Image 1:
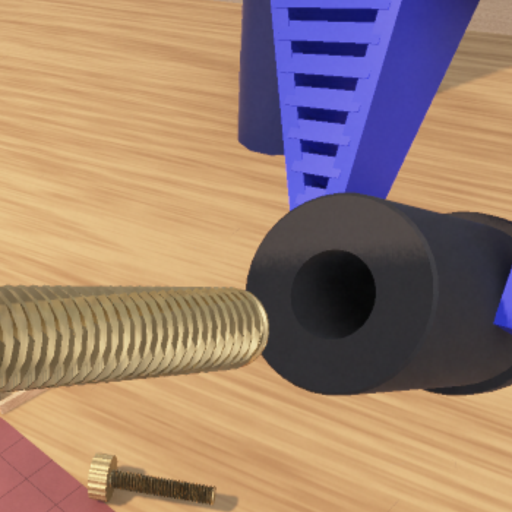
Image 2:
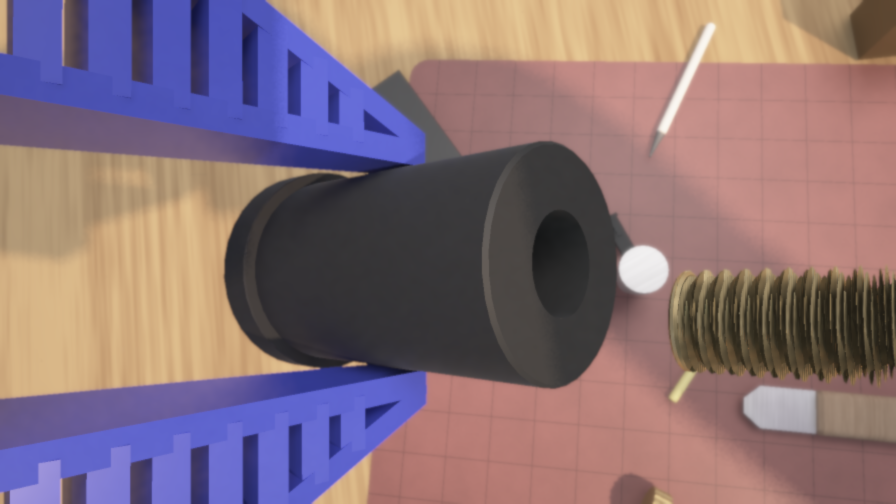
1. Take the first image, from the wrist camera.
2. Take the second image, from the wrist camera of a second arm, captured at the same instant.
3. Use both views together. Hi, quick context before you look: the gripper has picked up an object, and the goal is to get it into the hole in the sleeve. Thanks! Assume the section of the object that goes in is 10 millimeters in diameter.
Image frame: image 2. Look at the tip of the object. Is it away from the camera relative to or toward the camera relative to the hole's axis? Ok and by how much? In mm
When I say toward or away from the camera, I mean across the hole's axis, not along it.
away, 6.3 mm
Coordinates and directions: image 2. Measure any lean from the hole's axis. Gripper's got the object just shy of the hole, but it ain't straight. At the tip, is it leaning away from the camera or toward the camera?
Toward
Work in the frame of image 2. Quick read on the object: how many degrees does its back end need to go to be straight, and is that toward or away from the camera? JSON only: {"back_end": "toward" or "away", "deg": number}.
{"back_end": "toward", "deg": 2}
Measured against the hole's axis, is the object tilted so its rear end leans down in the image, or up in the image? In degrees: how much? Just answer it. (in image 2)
up, 1 degree
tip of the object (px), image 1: [234, 328]
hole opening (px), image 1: [331, 294]
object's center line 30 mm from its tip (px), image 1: [59, 336]
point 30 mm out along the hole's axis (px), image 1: [182, 283]
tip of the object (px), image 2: [684, 321]
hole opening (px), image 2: [562, 263]
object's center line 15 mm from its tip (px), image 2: [874, 325]
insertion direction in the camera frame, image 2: [-0.75, 0.03, 0.66]
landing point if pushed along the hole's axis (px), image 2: [593, 317]
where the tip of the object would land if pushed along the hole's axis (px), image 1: [277, 329]
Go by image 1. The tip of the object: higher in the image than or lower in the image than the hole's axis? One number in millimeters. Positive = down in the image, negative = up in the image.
4.6
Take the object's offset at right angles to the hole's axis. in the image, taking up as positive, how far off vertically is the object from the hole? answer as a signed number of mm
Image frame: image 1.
-4.6 mm
